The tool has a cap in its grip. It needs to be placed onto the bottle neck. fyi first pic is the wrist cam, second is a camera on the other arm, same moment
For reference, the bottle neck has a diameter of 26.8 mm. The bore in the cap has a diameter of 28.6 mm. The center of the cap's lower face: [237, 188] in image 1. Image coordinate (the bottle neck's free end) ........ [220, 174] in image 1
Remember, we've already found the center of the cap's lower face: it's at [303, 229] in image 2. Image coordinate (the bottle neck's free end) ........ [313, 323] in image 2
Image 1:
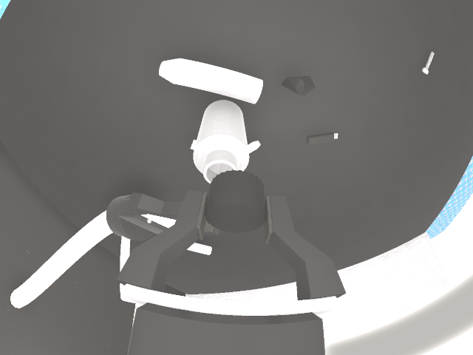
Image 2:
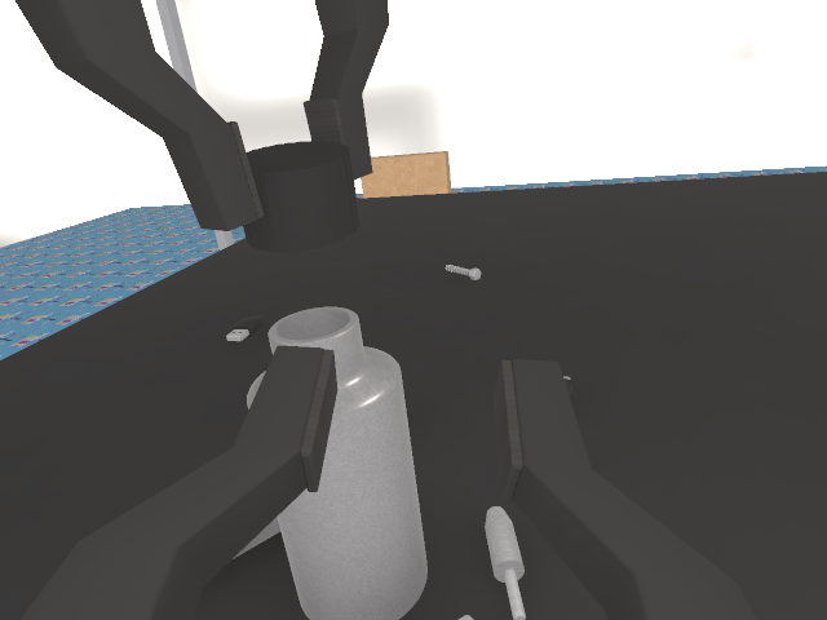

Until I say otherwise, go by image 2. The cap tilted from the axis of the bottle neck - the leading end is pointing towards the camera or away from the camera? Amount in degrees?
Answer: away, 8°
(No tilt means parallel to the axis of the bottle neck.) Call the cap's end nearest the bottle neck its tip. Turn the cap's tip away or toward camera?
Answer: toward
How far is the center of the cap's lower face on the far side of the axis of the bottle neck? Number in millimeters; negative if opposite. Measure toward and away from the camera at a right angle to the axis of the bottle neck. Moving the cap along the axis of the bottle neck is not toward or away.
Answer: 15
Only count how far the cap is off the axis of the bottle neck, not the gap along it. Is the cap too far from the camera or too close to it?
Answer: Too far from the camera, by 15 mm.
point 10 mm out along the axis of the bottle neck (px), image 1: [220, 183]
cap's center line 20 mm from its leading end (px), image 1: [235, 216]
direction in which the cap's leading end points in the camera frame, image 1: [0.06, -0.75, 0.66]
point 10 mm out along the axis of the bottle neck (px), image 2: [307, 292]
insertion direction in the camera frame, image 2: [0.11, 0.92, 0.37]
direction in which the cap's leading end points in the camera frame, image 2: [0.07, 0.86, 0.50]
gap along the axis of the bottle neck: 25 mm
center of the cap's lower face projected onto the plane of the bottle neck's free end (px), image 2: [318, 304]
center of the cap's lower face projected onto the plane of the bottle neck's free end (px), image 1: [235, 164]
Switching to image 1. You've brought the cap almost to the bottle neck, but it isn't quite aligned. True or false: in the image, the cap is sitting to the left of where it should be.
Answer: False
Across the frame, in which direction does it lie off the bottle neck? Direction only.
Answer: right
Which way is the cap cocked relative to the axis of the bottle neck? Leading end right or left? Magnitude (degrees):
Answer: right, 5°
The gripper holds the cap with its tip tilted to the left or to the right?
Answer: The tip is tilted to the right.
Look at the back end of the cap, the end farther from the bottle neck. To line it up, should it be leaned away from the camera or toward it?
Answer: Toward it
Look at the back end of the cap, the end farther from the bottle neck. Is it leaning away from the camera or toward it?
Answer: Away
